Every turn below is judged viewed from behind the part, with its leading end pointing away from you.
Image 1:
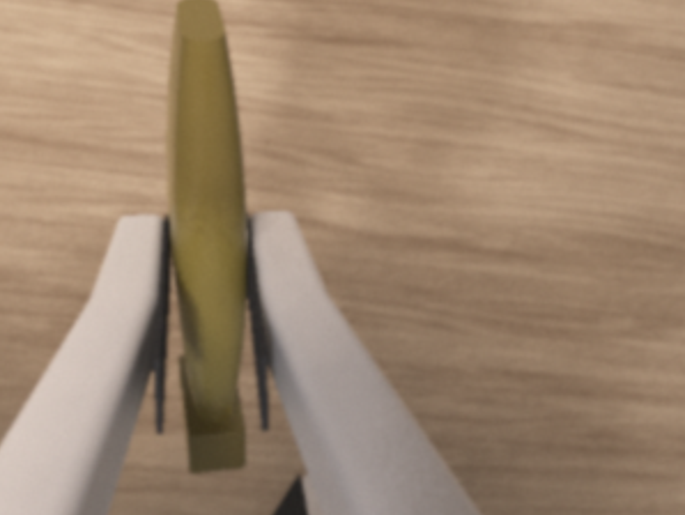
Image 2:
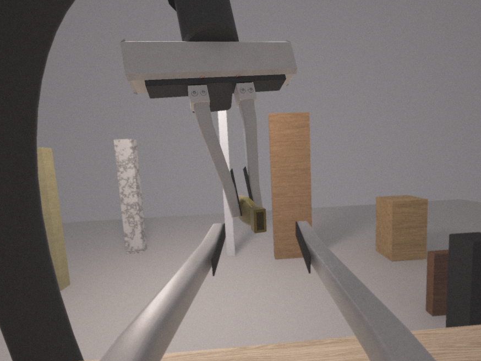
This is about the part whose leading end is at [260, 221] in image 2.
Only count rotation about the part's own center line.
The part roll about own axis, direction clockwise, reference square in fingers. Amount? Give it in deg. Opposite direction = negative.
-6
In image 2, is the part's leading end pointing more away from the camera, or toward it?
toward
